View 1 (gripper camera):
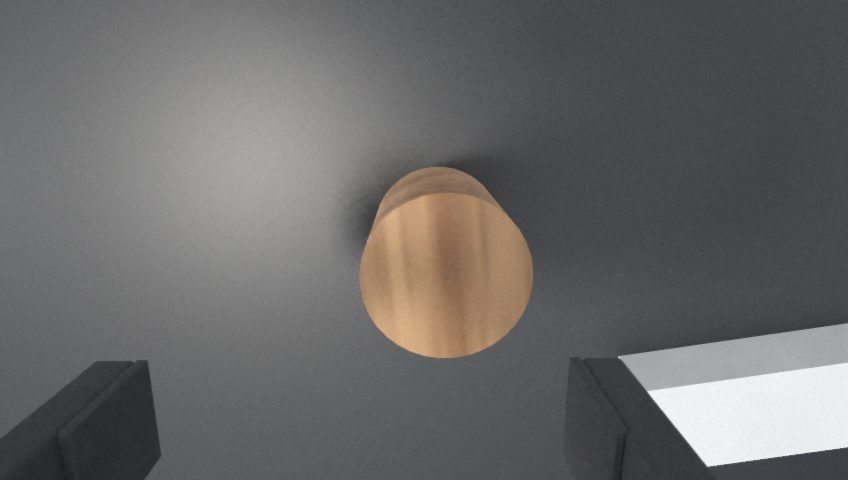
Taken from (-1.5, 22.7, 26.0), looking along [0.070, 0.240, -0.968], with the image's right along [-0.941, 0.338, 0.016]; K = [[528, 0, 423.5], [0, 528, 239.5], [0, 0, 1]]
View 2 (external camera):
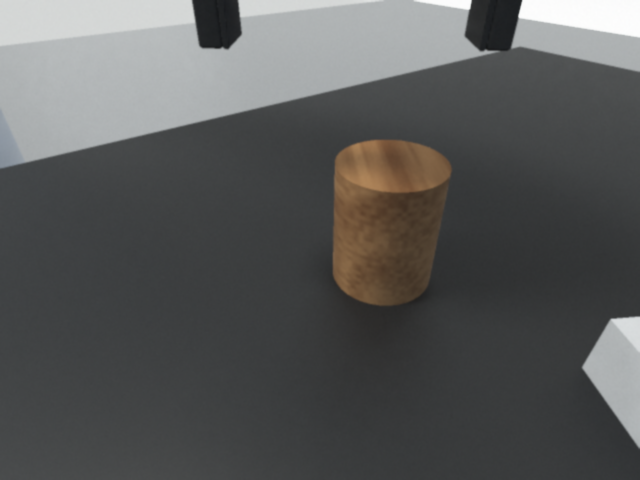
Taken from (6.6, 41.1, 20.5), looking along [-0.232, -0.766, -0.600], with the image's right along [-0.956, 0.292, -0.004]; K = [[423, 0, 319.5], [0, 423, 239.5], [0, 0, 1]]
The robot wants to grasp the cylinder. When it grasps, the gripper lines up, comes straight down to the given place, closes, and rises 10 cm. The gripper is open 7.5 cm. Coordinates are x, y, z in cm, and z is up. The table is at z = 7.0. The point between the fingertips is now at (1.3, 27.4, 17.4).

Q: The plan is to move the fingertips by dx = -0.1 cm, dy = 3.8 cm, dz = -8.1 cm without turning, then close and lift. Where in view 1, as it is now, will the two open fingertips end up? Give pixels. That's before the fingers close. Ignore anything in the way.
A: (319, 367) and (533, 365)

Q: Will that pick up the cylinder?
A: No.

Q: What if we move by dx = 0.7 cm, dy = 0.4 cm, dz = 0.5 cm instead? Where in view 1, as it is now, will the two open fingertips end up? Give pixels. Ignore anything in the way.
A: (115, 455) and (541, 451)

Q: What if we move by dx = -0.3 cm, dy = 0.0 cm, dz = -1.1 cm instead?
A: (192, 374) and (562, 372)
